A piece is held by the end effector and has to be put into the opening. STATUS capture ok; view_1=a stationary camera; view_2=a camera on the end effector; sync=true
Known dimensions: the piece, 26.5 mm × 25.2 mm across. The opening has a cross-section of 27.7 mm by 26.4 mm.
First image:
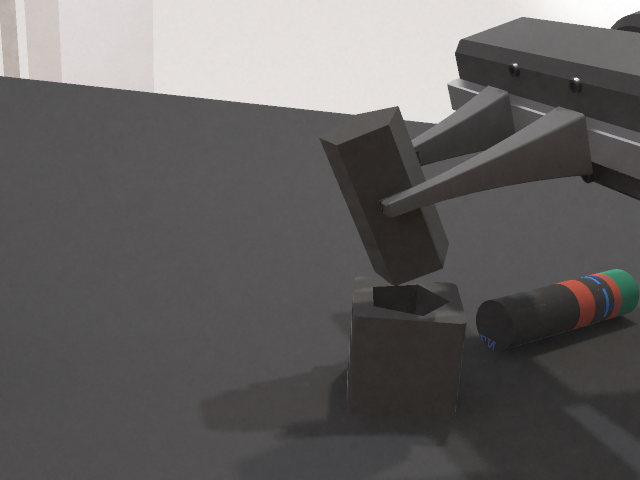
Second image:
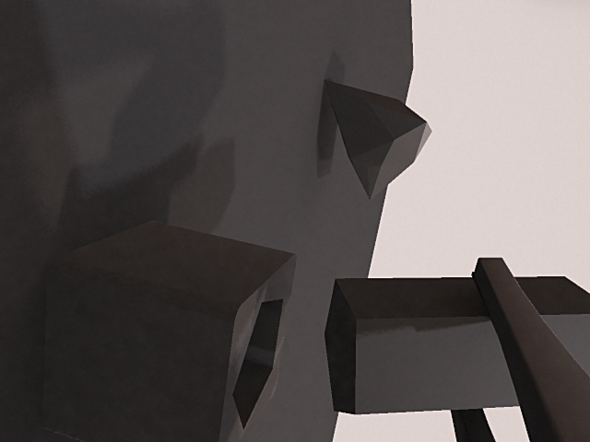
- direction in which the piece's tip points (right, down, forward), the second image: [-0.99, -0.01, -0.16]
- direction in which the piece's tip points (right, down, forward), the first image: [0.37, 0.85, 0.37]
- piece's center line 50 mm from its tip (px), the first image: (359, 125)
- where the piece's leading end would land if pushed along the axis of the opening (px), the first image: (409, 306)
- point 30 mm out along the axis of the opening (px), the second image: (409, 399)
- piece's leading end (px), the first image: (413, 263)
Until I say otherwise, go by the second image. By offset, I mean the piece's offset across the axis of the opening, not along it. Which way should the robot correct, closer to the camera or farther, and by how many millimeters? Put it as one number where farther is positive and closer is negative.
+3.3 mm
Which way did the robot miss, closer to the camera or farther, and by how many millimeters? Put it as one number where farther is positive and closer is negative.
-3.3 mm
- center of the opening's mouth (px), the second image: (260, 357)
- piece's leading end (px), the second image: (339, 350)
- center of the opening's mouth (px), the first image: (407, 298)
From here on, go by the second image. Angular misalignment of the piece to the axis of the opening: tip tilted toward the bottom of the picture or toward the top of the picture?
down
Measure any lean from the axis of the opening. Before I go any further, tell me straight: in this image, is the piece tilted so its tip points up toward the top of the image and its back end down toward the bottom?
No
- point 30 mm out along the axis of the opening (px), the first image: (415, 215)
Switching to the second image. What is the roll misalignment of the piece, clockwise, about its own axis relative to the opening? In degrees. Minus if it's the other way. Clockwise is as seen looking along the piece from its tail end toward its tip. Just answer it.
-23
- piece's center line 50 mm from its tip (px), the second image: (576, 342)
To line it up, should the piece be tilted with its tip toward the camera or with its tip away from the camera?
Tilt it 20° with its tip away from the camera.
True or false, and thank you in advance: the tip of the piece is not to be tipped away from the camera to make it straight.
False
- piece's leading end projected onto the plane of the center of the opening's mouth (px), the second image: (263, 330)
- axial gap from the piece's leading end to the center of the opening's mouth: 15.4 mm
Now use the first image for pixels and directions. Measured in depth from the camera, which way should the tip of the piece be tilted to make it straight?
Toward the camera
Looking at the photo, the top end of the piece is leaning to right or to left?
left
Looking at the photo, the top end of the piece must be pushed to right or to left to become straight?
right
